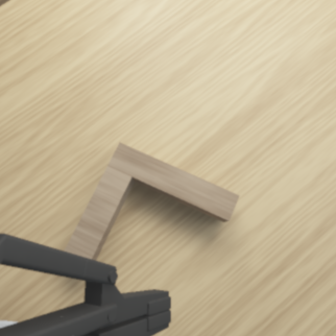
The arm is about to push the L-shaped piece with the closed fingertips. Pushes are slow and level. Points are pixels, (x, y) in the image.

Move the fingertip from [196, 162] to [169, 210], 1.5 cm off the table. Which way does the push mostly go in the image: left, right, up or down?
down

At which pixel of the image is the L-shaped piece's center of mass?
[142, 196]

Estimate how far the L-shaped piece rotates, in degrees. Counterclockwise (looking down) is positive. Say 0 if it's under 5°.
-24
